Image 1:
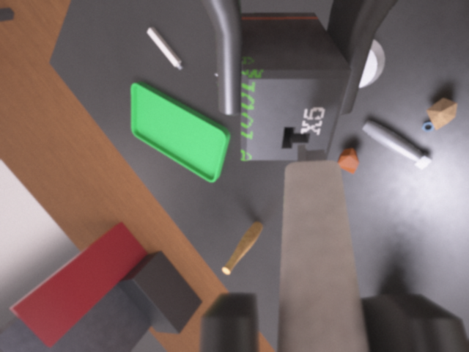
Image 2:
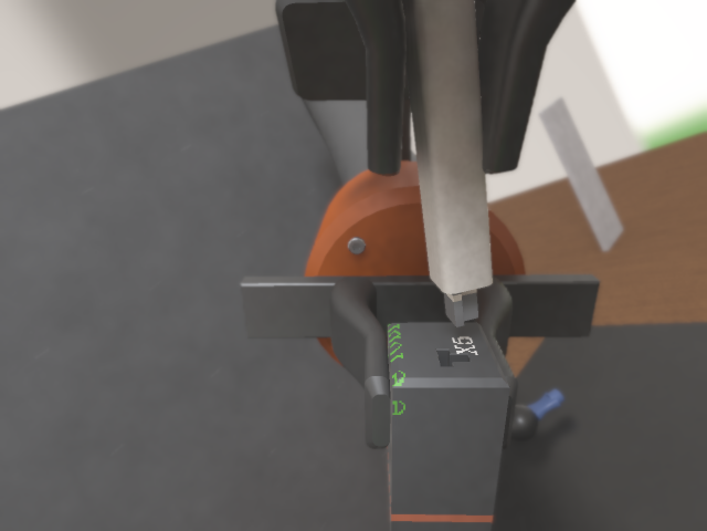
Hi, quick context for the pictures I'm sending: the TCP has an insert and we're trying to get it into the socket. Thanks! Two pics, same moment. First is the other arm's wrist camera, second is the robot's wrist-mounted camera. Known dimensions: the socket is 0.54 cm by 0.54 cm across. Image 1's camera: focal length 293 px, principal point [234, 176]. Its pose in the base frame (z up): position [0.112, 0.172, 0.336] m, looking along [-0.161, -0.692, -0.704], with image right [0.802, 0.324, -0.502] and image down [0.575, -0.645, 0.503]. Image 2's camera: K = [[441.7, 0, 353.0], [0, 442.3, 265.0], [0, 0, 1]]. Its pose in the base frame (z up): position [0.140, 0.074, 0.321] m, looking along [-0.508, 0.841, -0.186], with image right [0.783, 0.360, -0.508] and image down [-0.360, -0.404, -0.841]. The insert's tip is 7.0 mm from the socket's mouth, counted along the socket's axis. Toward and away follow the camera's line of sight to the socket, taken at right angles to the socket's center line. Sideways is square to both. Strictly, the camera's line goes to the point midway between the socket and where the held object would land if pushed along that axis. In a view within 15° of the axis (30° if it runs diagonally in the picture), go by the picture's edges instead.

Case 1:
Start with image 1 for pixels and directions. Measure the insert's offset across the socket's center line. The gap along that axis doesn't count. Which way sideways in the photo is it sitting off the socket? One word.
right
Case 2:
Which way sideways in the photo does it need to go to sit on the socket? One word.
left
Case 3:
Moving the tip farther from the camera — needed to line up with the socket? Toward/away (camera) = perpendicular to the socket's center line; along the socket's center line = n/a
yes
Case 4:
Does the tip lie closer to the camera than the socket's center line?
yes
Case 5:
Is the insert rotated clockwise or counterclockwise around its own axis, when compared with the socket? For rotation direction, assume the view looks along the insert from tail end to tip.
counterclockwise
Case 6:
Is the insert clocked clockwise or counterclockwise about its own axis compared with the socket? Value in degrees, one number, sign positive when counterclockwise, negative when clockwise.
11
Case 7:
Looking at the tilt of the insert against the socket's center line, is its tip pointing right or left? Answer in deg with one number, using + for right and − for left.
8
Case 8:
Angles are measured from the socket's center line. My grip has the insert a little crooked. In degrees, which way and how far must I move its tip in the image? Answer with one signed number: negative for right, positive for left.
8°
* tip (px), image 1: [311, 153]
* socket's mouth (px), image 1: [296, 138]
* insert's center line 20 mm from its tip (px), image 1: [316, 246]
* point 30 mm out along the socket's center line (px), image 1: [329, 275]
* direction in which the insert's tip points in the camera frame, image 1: [0.16, -0.68, 0.71]
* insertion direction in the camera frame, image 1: [0.01, -0.69, 0.72]
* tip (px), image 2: [463, 318]
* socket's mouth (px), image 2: [453, 357]
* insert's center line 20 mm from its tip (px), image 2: [453, 209]
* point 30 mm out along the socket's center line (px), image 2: [466, 191]
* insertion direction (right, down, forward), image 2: [0.02, 0.93, 0.37]
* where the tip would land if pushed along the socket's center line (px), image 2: [461, 352]
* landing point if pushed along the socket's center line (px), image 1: [305, 131]
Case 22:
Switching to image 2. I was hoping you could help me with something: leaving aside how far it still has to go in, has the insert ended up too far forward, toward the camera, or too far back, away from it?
back
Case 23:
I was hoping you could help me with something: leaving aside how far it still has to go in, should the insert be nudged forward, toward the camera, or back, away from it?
forward
